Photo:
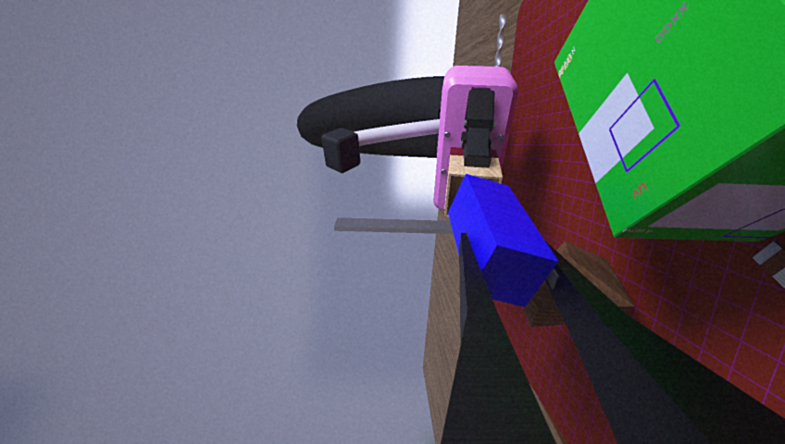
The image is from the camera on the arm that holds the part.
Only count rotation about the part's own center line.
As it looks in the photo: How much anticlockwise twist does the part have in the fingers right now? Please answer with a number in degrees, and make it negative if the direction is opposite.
-17
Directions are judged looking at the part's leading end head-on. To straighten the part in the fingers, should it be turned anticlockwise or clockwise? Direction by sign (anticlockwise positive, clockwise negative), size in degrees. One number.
-17
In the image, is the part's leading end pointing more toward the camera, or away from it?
away
